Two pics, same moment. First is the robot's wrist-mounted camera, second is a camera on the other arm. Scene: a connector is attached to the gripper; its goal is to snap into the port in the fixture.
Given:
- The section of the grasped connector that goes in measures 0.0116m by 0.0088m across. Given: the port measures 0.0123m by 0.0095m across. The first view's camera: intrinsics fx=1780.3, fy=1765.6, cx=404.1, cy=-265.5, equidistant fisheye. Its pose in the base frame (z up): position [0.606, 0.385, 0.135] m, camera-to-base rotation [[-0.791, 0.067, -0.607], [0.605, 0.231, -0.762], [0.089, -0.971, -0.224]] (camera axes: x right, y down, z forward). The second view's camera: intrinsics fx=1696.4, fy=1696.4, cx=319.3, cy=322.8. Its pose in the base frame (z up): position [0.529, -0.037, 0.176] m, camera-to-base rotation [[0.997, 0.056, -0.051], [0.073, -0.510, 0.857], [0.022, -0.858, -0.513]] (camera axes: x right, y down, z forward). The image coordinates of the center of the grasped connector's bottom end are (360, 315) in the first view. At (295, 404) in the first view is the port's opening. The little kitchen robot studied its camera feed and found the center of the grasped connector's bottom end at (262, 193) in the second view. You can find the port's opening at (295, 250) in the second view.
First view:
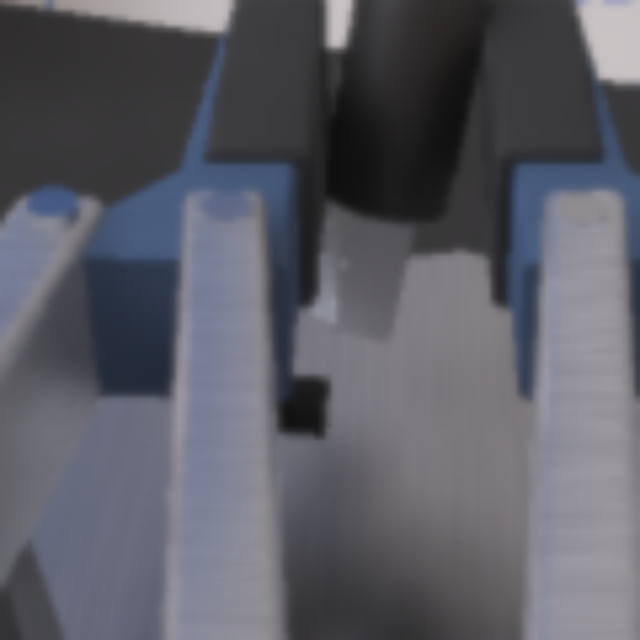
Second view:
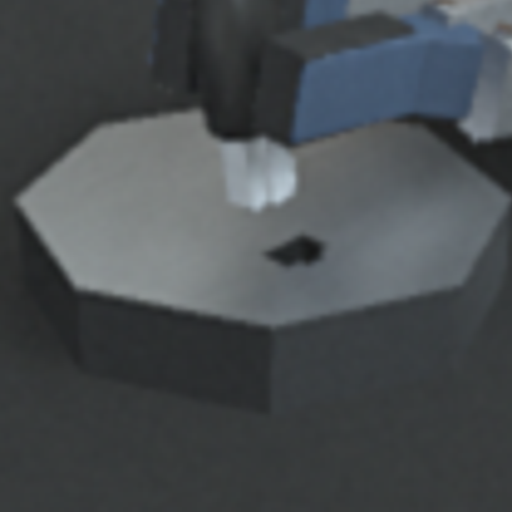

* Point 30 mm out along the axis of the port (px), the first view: (314, 172)
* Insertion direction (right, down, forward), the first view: [-0.09, 0.97, 0.22]
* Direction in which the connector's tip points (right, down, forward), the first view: [-0.18, 0.98, 0.11]
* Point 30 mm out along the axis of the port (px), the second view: (298, 107)
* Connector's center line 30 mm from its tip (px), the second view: (239, 48)
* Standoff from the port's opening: 11 mm
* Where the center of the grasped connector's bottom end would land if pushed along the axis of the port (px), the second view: (262, 244)
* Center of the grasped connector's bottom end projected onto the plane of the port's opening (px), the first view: (352, 396)
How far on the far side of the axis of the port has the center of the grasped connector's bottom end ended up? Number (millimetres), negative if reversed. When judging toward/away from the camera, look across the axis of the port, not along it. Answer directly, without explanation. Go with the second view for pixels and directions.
2
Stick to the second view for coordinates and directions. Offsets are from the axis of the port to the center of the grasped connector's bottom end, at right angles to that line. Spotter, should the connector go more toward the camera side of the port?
Yes
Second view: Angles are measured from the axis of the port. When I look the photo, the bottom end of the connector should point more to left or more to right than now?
left
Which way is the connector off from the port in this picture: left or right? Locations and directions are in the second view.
left
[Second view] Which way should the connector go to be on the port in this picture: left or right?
right
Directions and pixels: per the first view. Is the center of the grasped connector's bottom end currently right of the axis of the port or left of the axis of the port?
Right
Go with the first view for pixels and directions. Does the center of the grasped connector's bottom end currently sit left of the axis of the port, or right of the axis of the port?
Right
